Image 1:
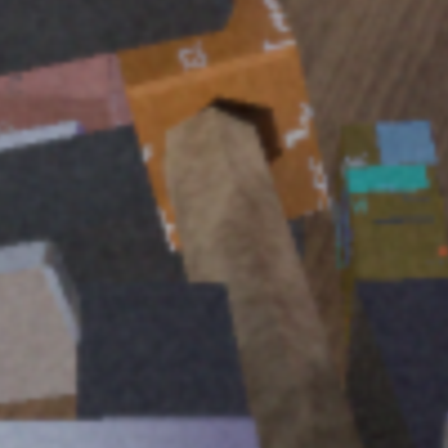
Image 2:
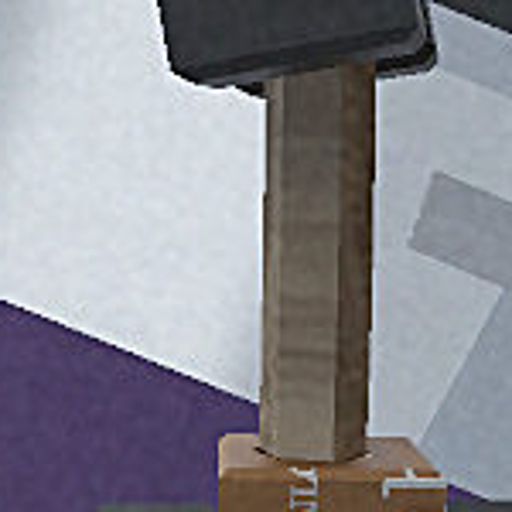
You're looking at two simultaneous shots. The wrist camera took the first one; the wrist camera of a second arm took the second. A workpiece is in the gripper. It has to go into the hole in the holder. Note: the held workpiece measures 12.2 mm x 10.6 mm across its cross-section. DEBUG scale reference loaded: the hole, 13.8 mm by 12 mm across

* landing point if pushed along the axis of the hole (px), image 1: (207,148)
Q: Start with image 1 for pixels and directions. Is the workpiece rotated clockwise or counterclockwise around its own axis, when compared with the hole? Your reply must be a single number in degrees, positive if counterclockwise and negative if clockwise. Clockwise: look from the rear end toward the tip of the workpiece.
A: -14
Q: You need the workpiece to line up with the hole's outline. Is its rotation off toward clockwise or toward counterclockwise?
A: It's off toward clockwise.
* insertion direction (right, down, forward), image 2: [-0.01, 0.99, 0.17]
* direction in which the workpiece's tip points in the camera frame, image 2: [-0.01, 0.99, 0.17]
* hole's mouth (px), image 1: (229,144)
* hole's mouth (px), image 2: (311,450)
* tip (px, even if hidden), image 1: (208,149)
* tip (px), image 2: (312,454)
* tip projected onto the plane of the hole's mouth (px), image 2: (311,455)
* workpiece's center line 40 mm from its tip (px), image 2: (319,91)
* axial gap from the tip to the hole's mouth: 0.1 mm
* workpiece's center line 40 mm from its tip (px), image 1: (270,368)
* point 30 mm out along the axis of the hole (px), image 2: (318,184)
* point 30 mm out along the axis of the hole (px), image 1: (277,297)
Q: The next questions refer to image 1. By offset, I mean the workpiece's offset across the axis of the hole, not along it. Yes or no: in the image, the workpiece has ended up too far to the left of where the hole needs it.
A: Yes
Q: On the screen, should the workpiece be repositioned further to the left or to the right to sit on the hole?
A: It should be repositioned further to the right.
